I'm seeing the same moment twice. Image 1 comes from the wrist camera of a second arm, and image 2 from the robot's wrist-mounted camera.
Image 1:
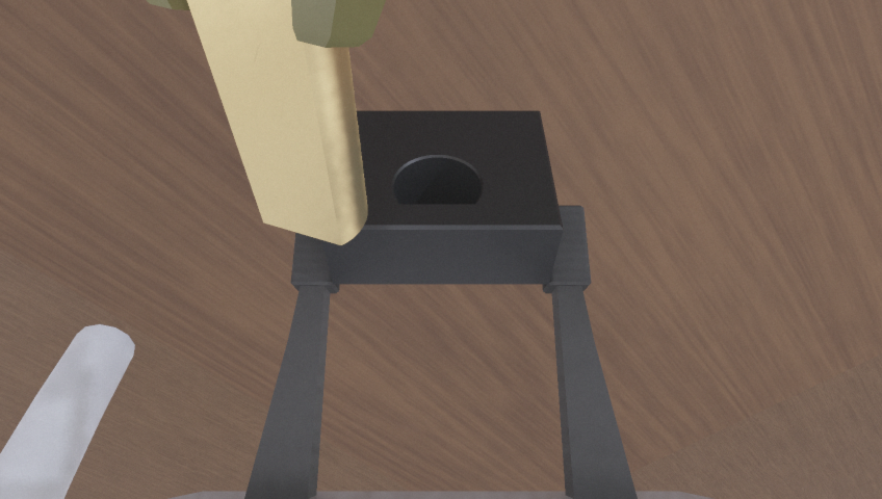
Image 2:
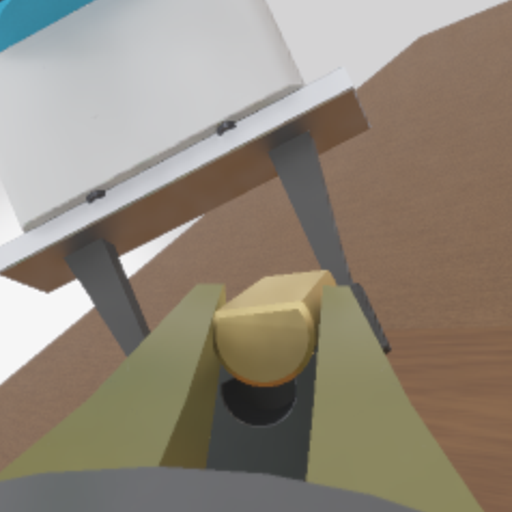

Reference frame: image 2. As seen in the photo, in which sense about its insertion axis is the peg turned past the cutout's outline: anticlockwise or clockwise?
clockwise
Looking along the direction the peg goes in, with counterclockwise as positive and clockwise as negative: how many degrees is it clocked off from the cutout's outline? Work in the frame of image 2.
-19.4°
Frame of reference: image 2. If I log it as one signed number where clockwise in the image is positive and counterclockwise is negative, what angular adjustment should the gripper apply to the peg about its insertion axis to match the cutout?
-19.4°
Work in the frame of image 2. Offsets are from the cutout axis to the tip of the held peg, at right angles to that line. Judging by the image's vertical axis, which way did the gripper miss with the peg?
Up
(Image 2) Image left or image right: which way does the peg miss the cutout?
Image right
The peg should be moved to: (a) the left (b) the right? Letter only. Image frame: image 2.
a
